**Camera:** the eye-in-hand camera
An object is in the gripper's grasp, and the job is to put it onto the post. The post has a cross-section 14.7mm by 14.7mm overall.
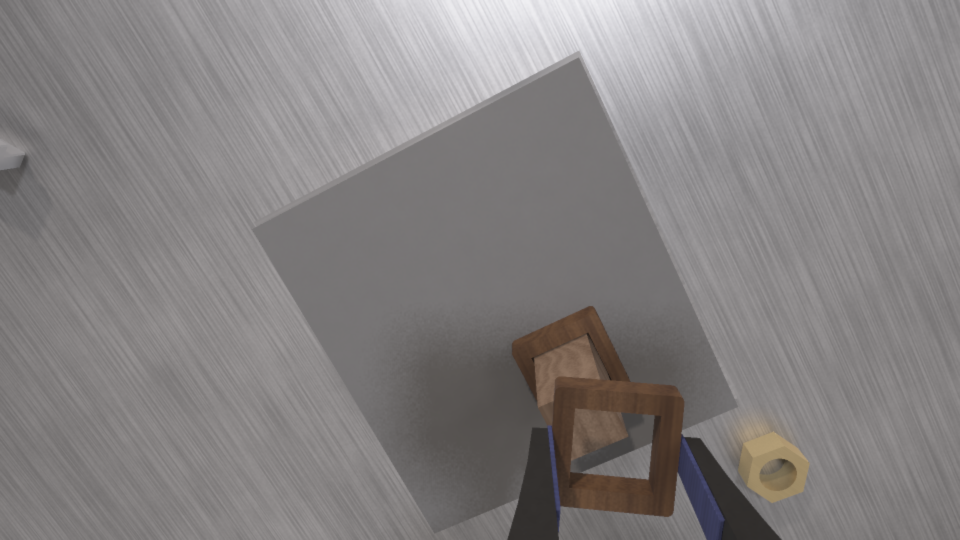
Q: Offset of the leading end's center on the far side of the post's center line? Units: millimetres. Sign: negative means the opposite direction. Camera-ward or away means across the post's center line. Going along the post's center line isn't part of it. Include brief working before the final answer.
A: Leading end at (611, 438), post at (583, 422)
Gap along the axis ≈ 12.0 mm
Pushed straight on, it lands at (603, 410)
Its miss has a component of 7.5 px closer to the camera
Scale that way ≈ 4.22 px/mm
Offset = 7.5 / 4.22 = 1.8 mm
Answer: -1.8
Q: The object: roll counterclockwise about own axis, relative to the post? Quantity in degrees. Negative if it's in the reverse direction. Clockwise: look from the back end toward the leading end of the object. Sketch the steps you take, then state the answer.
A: Across its leading end, its midline runs from (551, 432) to (672, 443)
Matched to the post, that would run from (556, 461) to (667, 414)
So it's rolled about 30° clockwise
Answer: -30
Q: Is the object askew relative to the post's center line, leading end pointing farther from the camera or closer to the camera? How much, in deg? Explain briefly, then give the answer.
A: If it were straight, the object would be seen about 30° from end-on
It's seen about 23° from end-on
Its back end leans 30 - 23 = 7° closer to the camera, so its leading end points farther from the camera
Answer: 7° farther
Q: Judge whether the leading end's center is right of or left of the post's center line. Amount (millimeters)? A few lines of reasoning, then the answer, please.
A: Leading end at (611, 438), post at (583, 422)
Gap along the axis ≈ 12.0 mm
Pushed straight on, it lands at (603, 410)
Its miss has a component of 22.4 px right
Scale that way ≈ 4.66 px/mm
Offset = 22.4 / 4.66 = 4.8 mm
Answer: 4.8 mm right
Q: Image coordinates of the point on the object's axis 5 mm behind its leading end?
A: (613, 448)
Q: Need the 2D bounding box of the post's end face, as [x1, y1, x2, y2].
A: [537, 380, 628, 462]
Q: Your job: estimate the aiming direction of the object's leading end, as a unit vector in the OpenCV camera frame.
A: [0.11, -0.15, 0.98]
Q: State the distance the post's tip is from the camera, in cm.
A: 15.1 cm
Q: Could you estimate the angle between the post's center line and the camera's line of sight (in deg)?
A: 28
